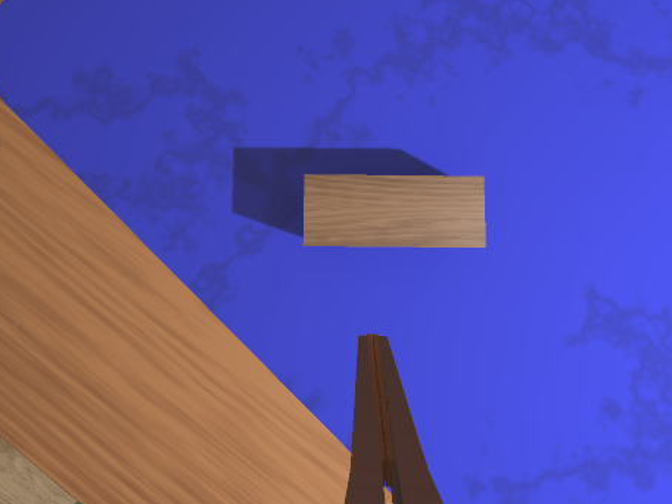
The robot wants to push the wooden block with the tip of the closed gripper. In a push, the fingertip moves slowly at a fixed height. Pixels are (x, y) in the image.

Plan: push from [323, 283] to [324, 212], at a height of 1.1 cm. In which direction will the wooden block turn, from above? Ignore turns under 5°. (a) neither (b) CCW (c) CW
c
